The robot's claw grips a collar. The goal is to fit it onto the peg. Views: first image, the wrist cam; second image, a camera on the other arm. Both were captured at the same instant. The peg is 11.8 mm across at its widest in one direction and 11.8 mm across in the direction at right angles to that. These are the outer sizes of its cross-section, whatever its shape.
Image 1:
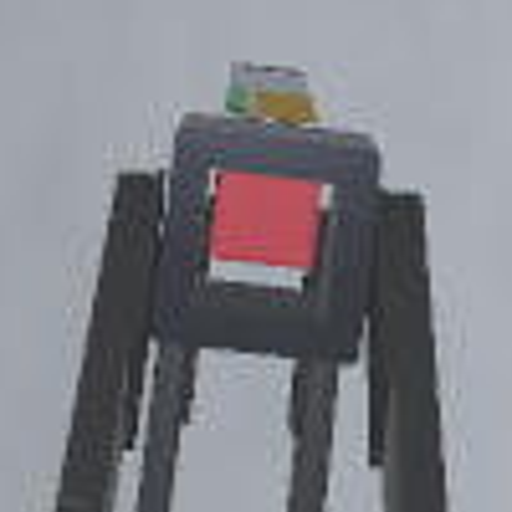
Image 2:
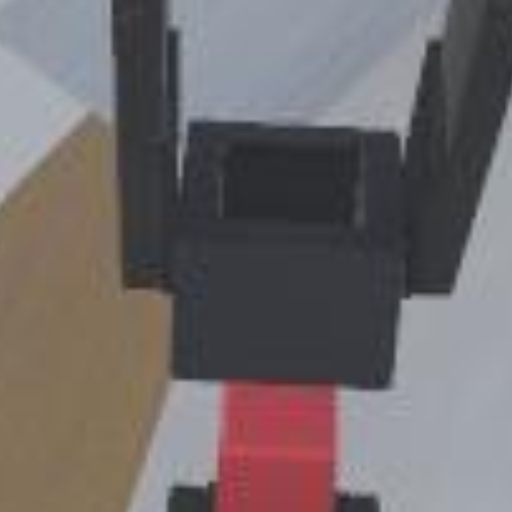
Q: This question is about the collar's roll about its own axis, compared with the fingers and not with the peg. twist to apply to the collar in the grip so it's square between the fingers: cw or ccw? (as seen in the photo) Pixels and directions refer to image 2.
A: ccw
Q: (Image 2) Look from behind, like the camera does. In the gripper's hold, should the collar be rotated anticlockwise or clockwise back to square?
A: It should be rotated anticlockwise by 2 degrees.
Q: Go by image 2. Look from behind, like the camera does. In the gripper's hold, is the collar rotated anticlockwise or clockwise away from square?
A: It's rotated clockwise by 2 degrees.
